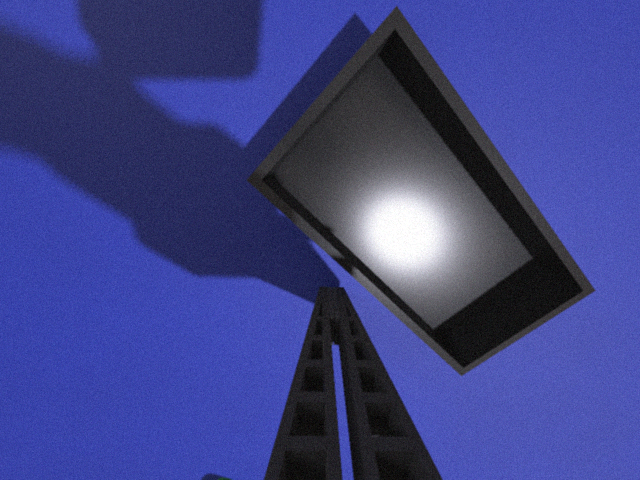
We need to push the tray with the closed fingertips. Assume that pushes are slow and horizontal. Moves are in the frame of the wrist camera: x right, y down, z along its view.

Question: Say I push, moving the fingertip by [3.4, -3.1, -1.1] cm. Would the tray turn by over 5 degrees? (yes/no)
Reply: no
